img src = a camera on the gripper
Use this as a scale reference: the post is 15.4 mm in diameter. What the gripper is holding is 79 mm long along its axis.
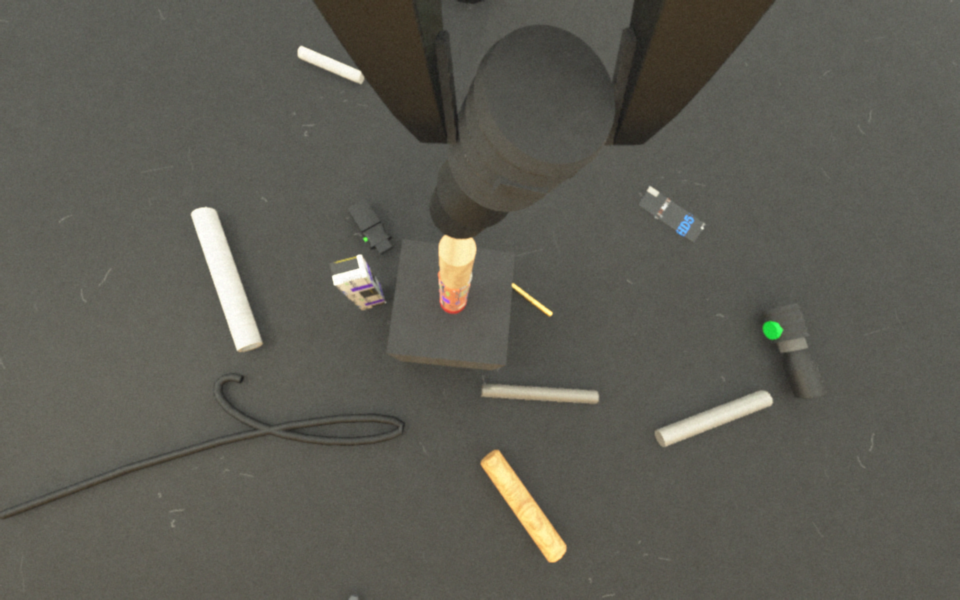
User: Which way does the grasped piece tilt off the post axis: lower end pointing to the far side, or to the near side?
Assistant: far side

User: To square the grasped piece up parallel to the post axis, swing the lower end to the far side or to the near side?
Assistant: near side

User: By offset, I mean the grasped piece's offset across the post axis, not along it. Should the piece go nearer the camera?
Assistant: Yes

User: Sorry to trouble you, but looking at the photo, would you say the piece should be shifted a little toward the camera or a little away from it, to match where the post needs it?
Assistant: toward

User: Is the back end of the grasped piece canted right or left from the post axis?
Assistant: right

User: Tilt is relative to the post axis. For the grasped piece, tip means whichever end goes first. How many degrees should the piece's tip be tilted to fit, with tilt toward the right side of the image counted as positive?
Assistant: 11°
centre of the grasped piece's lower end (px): (459, 209)
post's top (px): (457, 248)
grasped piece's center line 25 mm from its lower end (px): (477, 187)
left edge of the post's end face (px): (438, 246)
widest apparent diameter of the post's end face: 37 px
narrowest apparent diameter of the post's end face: 35 px
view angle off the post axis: 19 degrees
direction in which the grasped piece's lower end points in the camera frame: [-0.26, 0.06, 0.96]
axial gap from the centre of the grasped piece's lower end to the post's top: 21.4 mm
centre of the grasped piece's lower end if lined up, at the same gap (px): (459, 229)
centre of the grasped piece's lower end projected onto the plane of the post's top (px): (458, 230)
